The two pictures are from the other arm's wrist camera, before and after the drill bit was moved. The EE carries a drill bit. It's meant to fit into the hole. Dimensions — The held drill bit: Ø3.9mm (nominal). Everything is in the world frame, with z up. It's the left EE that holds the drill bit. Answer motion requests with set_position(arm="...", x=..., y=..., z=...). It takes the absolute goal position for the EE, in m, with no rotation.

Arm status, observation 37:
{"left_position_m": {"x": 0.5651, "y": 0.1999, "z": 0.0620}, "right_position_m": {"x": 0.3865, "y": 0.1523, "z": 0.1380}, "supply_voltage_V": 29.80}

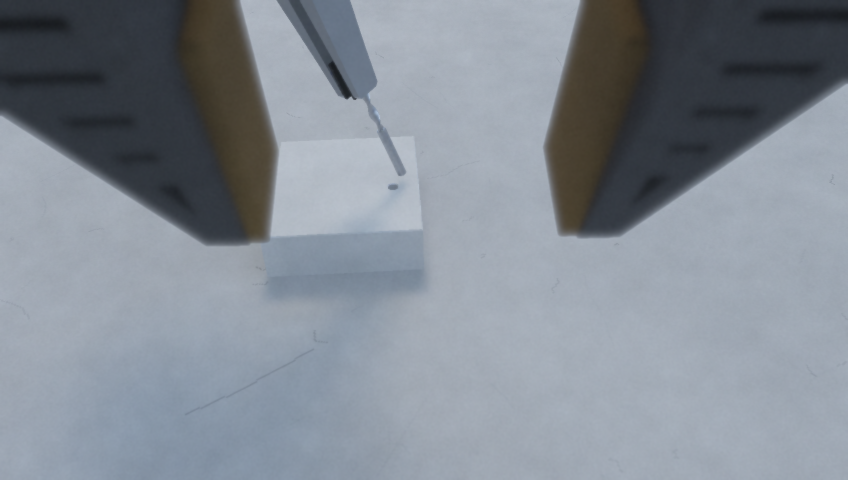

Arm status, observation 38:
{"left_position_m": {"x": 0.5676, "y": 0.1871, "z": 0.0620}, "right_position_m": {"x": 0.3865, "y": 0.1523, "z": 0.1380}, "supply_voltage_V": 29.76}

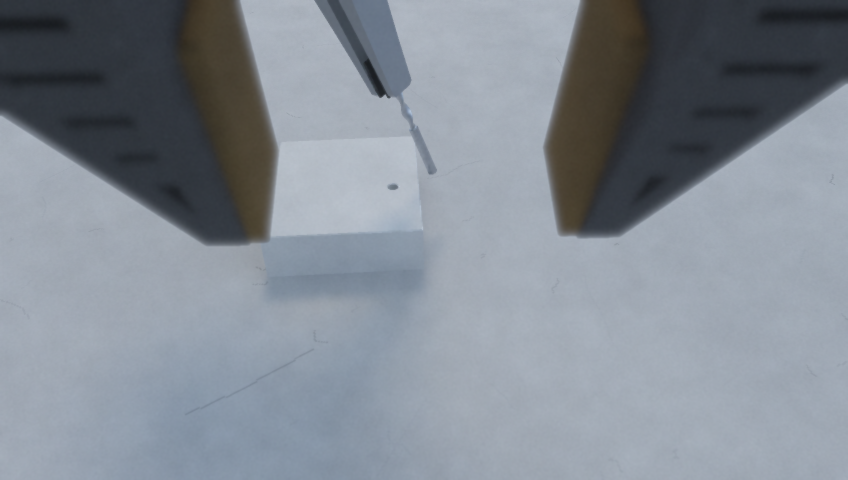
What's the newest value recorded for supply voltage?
29.76 V
